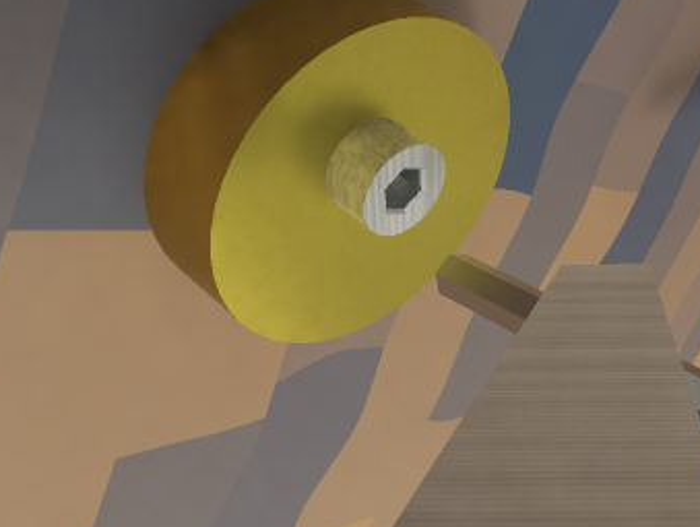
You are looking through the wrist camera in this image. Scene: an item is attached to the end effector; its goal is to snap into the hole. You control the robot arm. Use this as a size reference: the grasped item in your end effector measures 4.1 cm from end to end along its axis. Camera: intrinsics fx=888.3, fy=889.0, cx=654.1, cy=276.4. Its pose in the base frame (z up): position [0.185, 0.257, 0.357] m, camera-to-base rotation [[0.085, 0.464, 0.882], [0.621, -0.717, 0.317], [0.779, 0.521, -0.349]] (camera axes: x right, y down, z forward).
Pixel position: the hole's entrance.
(406, 191)
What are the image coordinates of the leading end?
(451, 272)
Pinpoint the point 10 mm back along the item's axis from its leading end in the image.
(508, 302)
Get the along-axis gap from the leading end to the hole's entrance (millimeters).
11.4 mm
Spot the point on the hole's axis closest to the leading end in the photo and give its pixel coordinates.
(470, 237)
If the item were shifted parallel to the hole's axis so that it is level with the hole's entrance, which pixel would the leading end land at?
(388, 226)
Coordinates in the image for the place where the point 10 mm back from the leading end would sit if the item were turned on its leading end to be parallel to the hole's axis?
(510, 316)
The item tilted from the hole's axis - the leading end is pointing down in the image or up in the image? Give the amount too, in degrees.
down, 7°
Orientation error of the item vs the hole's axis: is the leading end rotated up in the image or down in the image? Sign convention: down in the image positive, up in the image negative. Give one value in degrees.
7
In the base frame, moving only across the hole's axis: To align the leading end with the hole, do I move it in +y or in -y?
+y
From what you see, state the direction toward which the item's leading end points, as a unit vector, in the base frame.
[0.23, -0.08, -0.97]
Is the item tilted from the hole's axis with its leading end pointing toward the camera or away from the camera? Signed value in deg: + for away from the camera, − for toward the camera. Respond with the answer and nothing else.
12
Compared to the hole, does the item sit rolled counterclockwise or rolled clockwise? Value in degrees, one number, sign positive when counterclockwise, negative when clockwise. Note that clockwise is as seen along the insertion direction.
-1
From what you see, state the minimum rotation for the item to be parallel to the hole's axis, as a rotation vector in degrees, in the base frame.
[4, 13, 0]
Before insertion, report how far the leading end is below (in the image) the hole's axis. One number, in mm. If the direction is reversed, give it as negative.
4.8
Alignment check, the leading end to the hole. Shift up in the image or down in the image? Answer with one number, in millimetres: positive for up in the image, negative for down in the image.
4.8
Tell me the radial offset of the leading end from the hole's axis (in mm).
5.1 mm
